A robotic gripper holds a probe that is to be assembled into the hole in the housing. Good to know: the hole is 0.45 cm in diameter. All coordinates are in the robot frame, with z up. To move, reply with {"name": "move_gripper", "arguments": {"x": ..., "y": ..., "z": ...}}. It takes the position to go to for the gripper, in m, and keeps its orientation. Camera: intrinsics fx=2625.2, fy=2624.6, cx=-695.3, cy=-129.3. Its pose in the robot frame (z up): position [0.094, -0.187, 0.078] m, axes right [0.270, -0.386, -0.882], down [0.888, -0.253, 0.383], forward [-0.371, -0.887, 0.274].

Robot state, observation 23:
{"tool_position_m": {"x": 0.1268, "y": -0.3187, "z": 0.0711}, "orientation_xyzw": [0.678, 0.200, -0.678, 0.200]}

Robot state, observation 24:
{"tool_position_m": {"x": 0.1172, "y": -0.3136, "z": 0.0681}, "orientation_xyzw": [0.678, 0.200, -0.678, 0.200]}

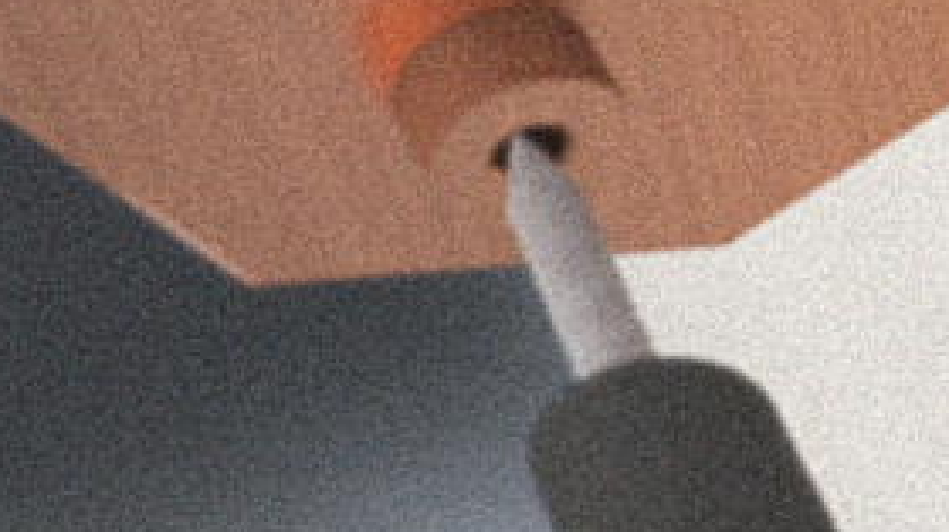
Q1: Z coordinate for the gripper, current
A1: 0.0681 m
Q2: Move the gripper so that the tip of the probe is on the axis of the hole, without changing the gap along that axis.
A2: {"name": "move_gripper", "arguments": {"x": 0.1194, "y": -0.3170, "z": 0.0673}}
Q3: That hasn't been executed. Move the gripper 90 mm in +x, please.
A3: {"name": "move_gripper", "arguments": {"x": 0.2072, "y": -0.3136, "z": 0.0681}}
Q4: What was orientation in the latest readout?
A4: [0.678, 0.200, -0.678, 0.200]
